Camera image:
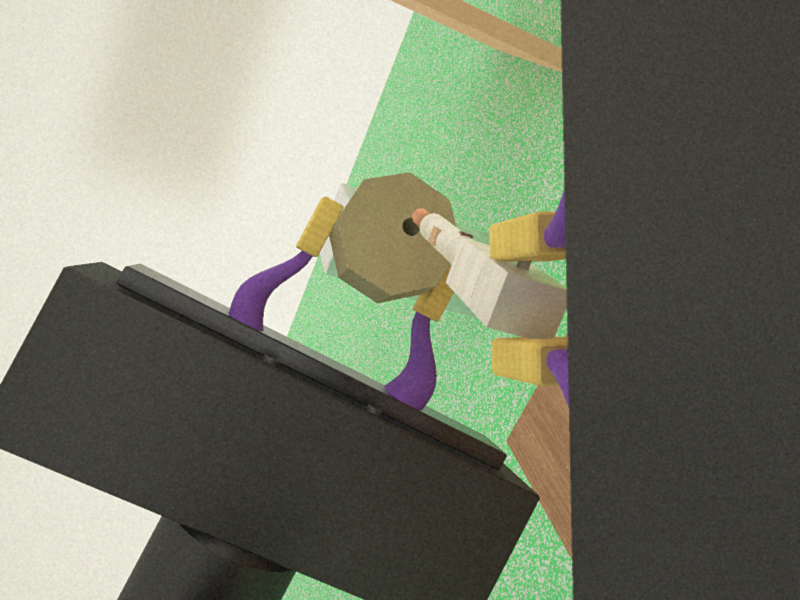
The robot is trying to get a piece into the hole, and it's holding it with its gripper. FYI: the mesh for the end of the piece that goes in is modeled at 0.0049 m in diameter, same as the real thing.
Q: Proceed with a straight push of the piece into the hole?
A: No. Tilt the piece's rear end 25.8° toward the top of the picture, pivoting on its leading end. Shift the piece 0.8 mm toward the bottom of the picture. Then guide it straight in.
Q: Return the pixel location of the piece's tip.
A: x=420, y=216
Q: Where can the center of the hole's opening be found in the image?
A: x=411, y=226
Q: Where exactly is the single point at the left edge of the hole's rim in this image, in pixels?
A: x=402, y=226
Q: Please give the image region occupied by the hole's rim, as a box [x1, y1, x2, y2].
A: [402, 217, 420, 235]
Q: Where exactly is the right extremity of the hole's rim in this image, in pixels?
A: x=420, y=227
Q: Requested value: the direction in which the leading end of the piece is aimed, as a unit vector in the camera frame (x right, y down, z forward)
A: [-0.19, -0.30, 0.93]
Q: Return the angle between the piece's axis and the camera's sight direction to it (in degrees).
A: 17.1°
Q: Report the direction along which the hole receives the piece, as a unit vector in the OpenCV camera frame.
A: [-0.24, 0.14, 0.96]
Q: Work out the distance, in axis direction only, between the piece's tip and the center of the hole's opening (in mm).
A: 8.6 mm
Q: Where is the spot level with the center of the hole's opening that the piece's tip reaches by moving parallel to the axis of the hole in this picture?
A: x=412, y=224
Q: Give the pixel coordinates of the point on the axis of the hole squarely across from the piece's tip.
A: x=419, y=219
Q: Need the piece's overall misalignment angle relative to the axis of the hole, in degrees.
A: 25.9°
